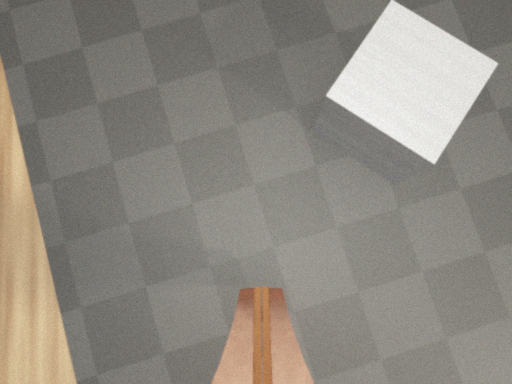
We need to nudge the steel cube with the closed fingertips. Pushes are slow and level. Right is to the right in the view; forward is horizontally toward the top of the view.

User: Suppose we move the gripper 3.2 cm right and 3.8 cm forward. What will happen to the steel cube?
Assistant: It slides, and turns counterclockwise by about 15° (seen from above).

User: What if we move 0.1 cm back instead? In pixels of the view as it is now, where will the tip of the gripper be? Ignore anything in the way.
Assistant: [261, 300]
